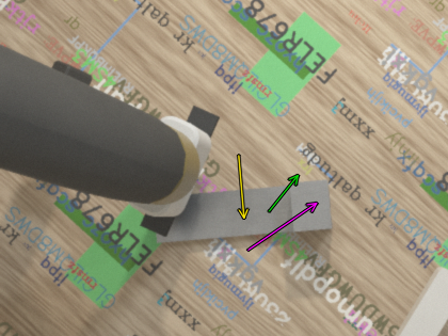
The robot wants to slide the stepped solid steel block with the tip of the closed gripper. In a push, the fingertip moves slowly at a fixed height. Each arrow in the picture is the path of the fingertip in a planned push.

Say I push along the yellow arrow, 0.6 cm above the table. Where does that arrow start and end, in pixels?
From (238, 155) to (244, 218)

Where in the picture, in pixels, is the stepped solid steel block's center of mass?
(271, 209)

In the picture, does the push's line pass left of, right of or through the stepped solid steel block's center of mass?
Left of it

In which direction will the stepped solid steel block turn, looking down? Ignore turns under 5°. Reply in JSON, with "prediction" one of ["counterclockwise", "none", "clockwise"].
{"prediction": "counterclockwise"}
